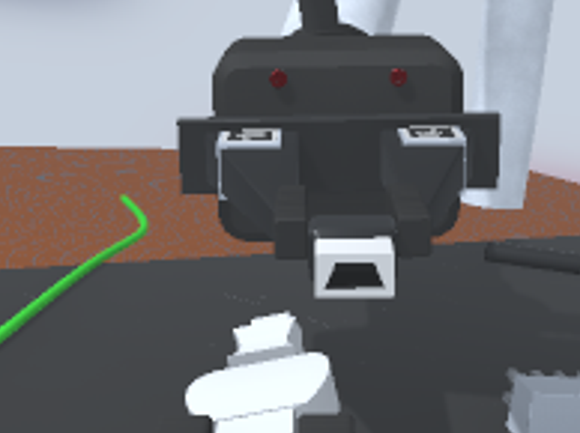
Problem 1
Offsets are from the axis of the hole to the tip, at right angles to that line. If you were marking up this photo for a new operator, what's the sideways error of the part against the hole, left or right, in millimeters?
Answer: Left, 15 mm
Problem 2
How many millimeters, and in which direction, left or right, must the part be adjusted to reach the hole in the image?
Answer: 15 mm, right
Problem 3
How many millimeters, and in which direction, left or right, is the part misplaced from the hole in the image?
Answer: 15 mm, left
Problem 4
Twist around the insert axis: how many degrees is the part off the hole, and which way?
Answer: 11°, counterclockwise
